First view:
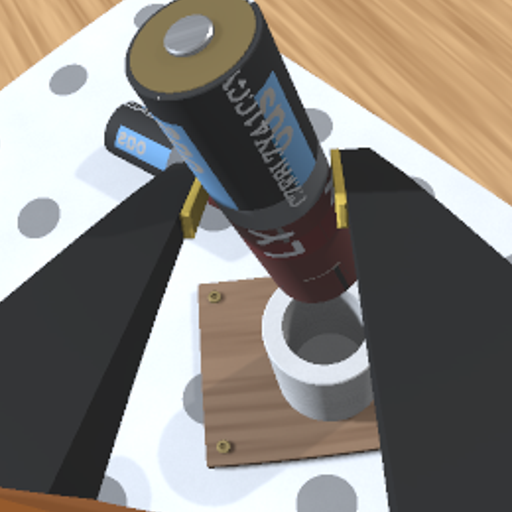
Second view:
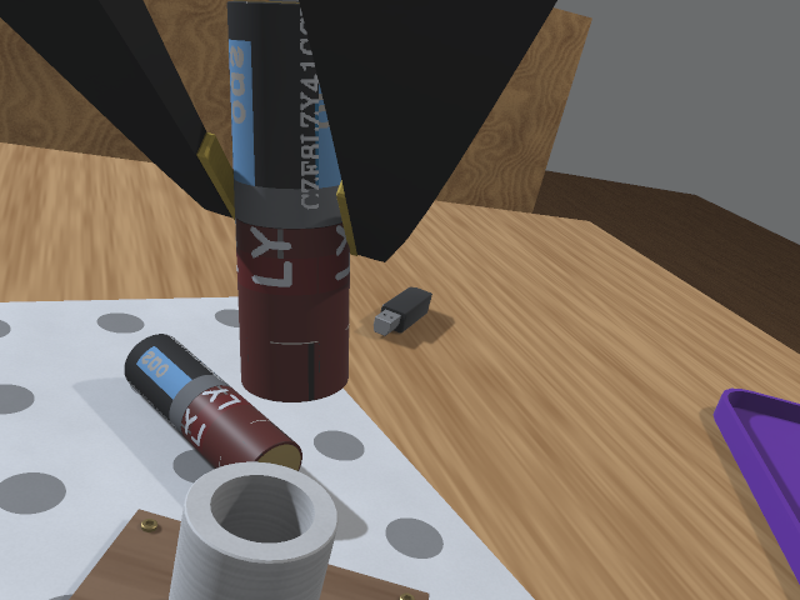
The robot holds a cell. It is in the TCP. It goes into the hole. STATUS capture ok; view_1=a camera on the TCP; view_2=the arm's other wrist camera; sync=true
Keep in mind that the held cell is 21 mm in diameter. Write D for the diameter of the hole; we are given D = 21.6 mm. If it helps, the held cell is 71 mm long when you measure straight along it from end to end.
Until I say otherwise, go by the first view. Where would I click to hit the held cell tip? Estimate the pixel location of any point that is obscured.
(318, 259)
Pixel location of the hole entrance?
(324, 324)
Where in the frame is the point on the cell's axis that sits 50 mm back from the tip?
(239, 123)
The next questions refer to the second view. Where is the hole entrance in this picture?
(263, 507)
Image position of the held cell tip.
(295, 379)
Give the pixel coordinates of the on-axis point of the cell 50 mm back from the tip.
(292, 123)
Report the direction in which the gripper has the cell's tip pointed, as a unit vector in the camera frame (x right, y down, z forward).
[-0.04, 0.94, 0.33]
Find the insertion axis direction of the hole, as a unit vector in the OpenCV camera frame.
[-0.24, 0.90, 0.36]
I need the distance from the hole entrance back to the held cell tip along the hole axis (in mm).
28.5 mm
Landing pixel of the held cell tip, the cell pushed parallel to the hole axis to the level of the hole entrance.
(270, 495)
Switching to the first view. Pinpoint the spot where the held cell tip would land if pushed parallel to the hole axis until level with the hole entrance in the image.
(323, 309)
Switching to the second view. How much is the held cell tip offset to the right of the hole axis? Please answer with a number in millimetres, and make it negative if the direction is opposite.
1.0
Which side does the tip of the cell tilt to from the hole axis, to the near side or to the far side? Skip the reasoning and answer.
near side
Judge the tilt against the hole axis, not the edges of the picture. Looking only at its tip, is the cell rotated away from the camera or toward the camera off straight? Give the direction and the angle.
Toward the camera, 3°
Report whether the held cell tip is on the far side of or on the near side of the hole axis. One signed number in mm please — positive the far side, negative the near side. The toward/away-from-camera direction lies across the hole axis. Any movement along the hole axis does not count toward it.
4.0
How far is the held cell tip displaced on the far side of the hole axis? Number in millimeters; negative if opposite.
4.0
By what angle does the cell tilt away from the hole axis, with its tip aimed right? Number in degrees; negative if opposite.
11
